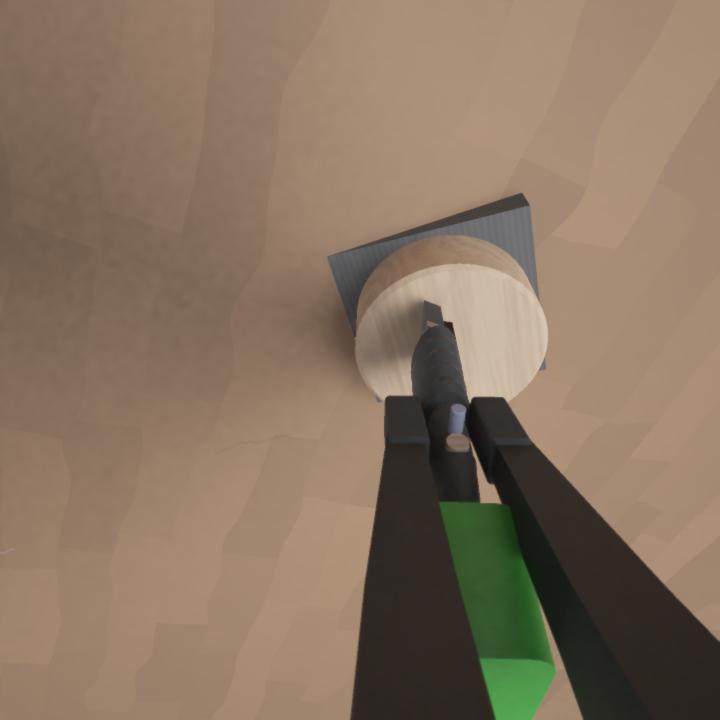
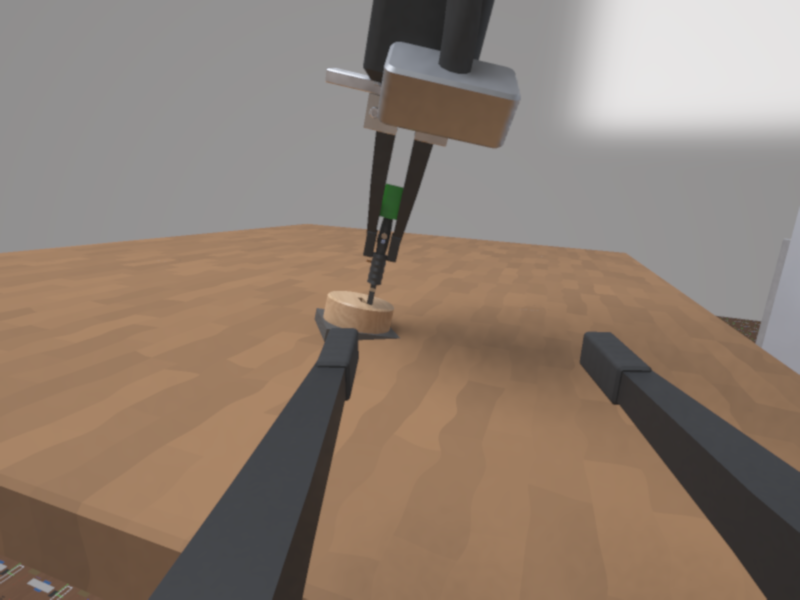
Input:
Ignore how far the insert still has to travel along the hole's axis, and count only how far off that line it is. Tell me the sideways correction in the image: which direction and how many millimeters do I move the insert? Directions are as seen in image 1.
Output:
Right, 3.6 mm

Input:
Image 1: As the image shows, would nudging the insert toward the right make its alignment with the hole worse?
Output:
No

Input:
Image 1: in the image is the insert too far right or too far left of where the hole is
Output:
too far left

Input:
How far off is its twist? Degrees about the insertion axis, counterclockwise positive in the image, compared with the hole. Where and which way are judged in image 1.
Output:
-16.3

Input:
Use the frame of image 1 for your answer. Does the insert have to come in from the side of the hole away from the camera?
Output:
No

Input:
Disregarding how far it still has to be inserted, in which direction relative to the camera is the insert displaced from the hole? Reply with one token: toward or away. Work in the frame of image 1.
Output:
toward

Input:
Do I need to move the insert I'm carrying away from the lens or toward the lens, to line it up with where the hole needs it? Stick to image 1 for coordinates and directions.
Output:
I need to move it away from the lens.
